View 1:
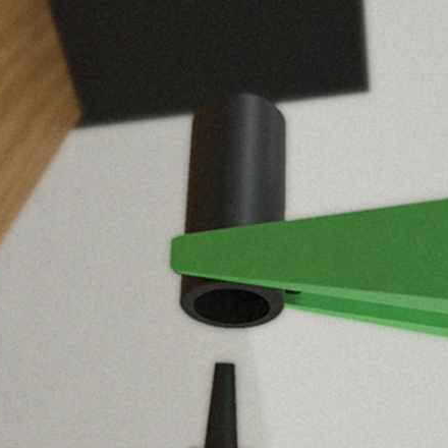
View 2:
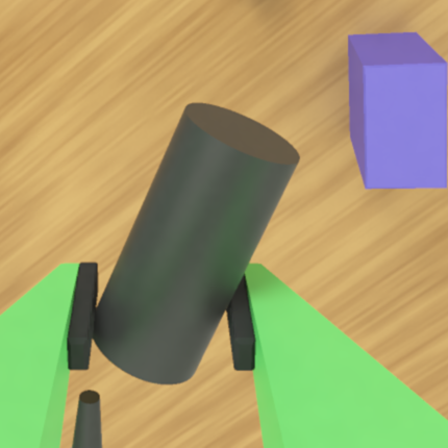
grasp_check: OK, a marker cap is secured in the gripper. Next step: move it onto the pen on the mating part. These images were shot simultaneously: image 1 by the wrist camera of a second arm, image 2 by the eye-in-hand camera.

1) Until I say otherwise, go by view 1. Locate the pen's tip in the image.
(225, 362)

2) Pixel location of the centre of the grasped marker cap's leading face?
(231, 307)

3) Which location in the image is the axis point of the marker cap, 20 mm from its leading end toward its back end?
(236, 184)

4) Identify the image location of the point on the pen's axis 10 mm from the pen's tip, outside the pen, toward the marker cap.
(228, 285)

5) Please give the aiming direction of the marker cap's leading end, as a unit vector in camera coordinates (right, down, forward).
[-0.04, 0.92, -0.39]

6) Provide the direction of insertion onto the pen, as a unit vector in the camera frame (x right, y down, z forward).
[-0.05, 1.00, -0.07]

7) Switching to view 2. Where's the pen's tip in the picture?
(89, 396)

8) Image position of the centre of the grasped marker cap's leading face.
(142, 345)

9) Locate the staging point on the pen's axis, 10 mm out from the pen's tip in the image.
(92, 329)

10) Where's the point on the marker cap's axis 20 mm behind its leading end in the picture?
(206, 208)

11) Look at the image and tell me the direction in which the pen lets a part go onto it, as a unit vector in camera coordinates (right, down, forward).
[-0.06, 0.95, 0.30]

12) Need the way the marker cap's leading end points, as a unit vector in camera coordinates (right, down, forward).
[-0.38, 0.89, 0.26]

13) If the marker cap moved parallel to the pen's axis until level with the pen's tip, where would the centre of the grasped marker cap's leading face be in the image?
(138, 400)

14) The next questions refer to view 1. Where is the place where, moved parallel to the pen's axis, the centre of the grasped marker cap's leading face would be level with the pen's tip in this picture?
(228, 366)

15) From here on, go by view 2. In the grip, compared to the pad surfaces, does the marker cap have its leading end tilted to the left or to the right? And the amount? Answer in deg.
left, 23°

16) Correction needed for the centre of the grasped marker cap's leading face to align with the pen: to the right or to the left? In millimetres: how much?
left, 6.3 mm

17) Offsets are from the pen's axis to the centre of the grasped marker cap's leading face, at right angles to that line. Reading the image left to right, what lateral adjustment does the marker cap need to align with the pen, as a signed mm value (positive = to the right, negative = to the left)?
-6.3 mm

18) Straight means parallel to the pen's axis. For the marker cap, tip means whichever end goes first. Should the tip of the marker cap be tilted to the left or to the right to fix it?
The tip should be tilted to the right.

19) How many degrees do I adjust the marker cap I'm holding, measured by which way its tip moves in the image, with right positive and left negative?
19°

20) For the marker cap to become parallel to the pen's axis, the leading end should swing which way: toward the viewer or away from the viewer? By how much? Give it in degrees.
away, 1°

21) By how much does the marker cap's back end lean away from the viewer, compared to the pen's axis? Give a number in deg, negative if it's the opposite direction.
1

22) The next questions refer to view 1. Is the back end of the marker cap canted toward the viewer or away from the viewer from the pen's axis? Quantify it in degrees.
away, 19°

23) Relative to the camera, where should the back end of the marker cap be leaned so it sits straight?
Toward the camera

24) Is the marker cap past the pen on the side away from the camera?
Yes

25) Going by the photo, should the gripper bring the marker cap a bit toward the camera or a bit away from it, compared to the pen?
A bit toward the camera, 6.3 mm.
